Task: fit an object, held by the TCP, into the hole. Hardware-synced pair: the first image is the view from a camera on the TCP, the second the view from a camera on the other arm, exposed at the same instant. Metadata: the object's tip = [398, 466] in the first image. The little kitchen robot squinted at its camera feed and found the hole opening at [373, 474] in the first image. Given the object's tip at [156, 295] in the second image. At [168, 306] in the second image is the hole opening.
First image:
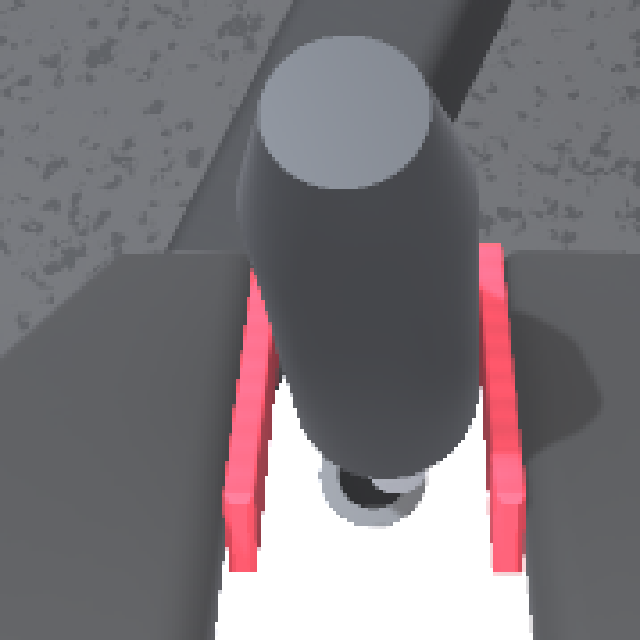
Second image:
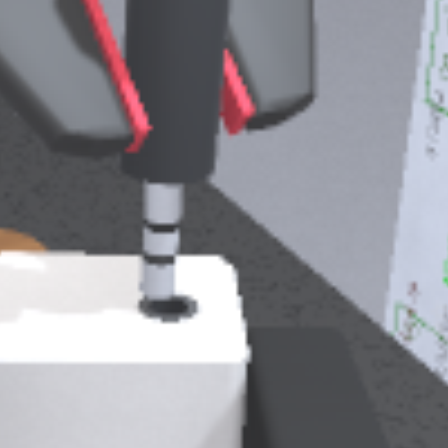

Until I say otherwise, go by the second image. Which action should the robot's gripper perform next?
Swing the object's tail end 2° to the left, pivoting on its tip. Shift the object 1.3 mm to the right and 0.7 mm away from the viewer. Then guide it straight in.

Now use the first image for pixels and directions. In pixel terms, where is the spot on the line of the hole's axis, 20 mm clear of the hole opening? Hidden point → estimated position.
[368, 360]

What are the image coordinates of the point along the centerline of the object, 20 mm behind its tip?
[380, 348]

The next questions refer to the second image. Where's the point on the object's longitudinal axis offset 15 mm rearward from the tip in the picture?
[166, 156]

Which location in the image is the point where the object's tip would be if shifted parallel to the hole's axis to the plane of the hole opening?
[156, 309]

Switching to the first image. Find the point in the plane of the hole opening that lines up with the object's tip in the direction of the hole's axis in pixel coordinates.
[398, 475]
